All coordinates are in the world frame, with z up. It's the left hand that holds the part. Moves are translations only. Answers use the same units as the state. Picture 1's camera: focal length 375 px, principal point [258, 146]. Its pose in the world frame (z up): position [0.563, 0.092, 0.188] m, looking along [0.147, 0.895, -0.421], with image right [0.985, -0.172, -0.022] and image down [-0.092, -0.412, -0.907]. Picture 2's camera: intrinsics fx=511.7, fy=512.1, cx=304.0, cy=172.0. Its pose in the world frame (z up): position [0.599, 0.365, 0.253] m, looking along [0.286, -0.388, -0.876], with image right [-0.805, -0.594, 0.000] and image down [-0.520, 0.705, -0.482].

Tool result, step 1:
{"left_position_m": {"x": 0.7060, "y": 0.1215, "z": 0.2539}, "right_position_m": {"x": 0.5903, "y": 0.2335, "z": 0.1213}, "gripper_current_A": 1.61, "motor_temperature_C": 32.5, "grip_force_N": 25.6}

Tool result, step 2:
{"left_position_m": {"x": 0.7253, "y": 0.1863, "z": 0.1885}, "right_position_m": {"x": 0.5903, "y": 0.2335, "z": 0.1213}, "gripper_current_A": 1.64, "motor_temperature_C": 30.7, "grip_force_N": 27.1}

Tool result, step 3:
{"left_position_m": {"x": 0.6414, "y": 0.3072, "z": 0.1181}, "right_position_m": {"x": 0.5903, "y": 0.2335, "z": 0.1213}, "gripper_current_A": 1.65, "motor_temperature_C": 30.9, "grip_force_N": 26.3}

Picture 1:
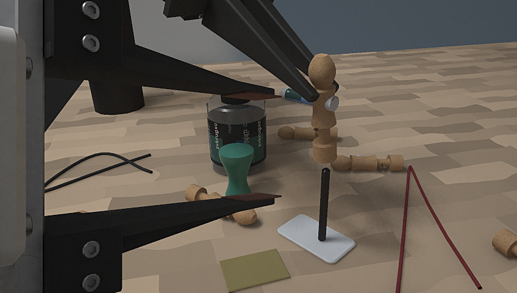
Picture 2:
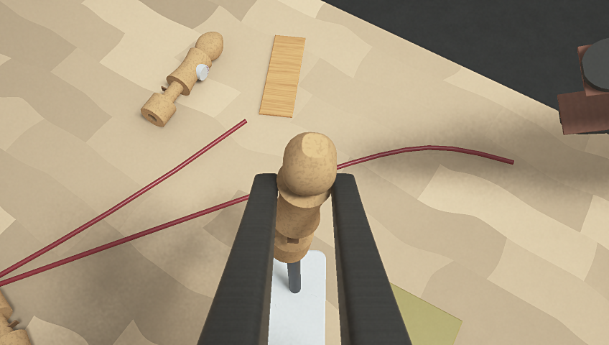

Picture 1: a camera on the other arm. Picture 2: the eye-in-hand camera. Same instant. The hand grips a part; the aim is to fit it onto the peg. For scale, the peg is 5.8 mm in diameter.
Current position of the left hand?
{"x": 0.6414, "y": 0.3072, "z": 0.1181}
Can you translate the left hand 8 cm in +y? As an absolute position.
{"x": 0.6414, "y": 0.3872, "z": 0.1181}
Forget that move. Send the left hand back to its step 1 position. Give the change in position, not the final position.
{"x": 0.0646, "y": -0.1857, "z": 0.1358}
